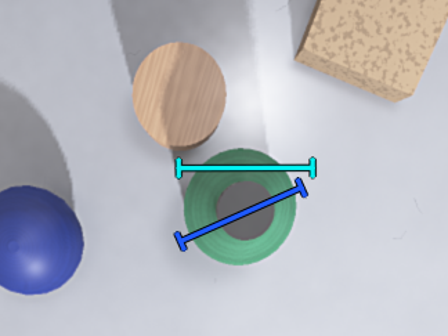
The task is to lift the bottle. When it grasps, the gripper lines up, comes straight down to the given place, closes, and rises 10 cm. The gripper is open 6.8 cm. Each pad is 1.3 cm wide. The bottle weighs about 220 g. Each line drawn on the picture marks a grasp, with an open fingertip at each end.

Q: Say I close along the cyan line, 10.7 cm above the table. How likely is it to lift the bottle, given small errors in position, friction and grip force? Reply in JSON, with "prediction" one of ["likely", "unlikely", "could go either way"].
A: {"prediction": "unlikely"}
